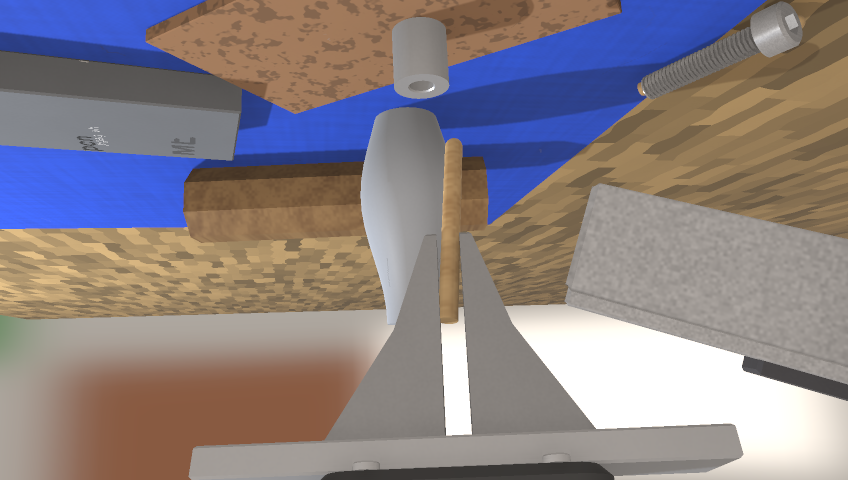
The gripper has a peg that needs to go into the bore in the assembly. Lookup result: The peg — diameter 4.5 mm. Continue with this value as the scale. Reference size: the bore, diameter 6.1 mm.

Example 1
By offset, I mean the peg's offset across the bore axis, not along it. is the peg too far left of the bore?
no
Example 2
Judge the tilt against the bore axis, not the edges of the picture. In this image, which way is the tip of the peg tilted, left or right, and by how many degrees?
Right, 5 degrees
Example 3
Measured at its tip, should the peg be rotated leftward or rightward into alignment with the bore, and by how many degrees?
Leftward, 5°
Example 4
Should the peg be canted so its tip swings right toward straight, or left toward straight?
Left
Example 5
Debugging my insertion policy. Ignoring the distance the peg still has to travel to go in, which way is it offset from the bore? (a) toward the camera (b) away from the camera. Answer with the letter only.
b
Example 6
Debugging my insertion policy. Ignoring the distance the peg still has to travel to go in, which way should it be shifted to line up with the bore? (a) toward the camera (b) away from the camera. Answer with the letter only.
a
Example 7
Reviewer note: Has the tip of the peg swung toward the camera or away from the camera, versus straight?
The tip has swung 16° away from the camera.
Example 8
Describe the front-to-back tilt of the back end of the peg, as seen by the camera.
Leaning toward the camera
